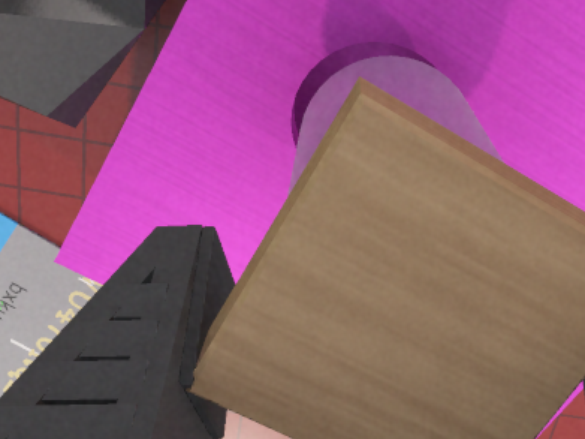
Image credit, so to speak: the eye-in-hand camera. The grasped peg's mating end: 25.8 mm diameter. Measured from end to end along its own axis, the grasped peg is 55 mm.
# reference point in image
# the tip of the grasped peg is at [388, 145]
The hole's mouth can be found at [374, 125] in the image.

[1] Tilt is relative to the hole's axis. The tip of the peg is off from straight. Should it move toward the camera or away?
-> toward

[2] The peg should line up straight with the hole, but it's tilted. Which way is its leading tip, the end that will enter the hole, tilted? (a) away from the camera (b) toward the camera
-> a

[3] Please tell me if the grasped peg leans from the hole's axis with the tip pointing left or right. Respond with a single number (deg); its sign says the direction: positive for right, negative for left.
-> -2

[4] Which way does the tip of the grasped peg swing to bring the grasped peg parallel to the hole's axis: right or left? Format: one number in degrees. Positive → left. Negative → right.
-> -2

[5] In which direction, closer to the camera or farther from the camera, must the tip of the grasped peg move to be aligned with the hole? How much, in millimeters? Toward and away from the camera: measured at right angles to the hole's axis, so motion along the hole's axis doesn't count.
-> 0 mm

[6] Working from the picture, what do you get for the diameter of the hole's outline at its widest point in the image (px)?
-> 166

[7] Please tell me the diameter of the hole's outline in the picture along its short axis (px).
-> 158

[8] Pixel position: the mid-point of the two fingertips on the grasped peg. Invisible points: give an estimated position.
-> [402, 258]

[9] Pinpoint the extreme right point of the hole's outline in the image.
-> [457, 120]

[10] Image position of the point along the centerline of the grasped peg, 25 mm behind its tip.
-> [399, 206]

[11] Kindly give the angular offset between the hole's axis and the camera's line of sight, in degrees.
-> 20

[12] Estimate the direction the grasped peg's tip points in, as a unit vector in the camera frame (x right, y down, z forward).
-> [-0.05, -0.40, 0.92]

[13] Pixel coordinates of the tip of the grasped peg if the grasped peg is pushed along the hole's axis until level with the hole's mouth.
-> [386, 123]

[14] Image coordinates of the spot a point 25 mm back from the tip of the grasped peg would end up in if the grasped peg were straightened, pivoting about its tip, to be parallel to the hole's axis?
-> [394, 222]
